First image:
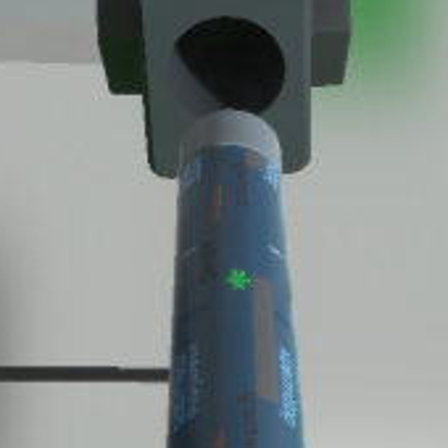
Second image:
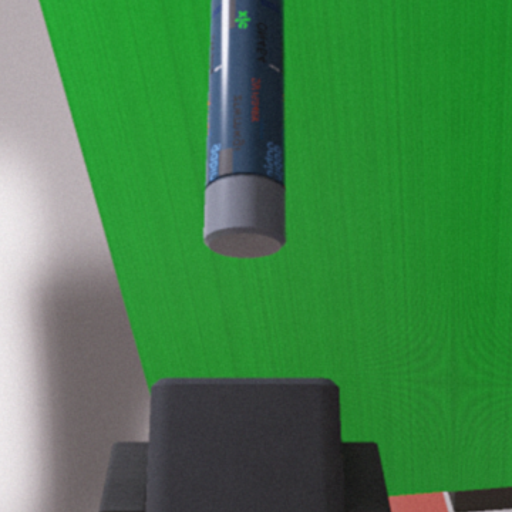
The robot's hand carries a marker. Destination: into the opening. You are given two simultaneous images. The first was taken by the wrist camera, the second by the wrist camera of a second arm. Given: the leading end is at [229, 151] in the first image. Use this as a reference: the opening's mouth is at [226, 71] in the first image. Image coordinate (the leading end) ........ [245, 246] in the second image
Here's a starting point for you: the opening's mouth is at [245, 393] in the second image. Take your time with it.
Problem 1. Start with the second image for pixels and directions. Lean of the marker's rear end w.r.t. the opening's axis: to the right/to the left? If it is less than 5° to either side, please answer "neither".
neither
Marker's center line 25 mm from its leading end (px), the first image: [231, 238]
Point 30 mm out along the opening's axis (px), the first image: [229, 155]
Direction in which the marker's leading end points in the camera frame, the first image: [0.00, -0.57, 0.82]
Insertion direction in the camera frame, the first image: [-0.01, -0.57, 0.82]
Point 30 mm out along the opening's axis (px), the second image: [245, 240]
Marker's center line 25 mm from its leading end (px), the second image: [246, 133]
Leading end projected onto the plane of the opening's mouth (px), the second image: [245, 393]
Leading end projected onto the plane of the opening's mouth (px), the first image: [226, 71]

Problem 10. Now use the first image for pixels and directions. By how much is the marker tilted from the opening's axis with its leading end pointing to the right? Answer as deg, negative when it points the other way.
+1
